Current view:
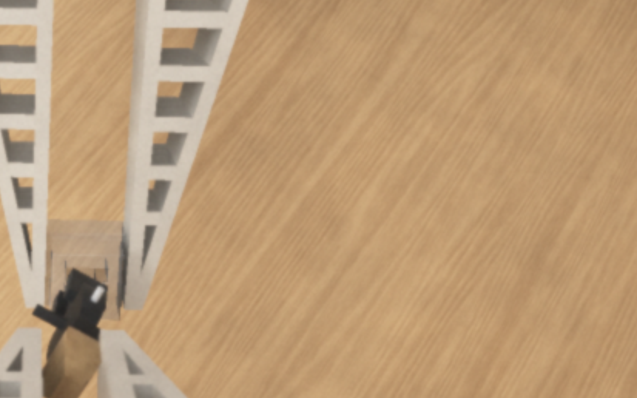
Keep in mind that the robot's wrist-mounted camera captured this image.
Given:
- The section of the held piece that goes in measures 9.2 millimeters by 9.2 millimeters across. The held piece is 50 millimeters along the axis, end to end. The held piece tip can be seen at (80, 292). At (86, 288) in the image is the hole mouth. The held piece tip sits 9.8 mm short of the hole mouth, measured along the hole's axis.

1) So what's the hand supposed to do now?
Swing the held piece's tail end 5° right, pivoting on its tip. Roll it 27° counterclockwise, as seen from its tail end. Move the held piece 1 mm right and 3 mm away from the camera. Then guide it straight in.

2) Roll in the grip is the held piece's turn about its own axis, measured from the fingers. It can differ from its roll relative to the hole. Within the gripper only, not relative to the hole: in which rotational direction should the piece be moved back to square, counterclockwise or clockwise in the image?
Counterclockwise

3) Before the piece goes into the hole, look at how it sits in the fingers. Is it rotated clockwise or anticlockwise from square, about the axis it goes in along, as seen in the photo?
It's rotated clockwise from square.

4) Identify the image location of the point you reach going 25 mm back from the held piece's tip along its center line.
(74, 336)

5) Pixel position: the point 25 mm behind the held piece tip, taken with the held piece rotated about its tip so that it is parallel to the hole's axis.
(85, 336)

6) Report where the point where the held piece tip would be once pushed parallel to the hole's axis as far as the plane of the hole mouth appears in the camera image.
(79, 277)
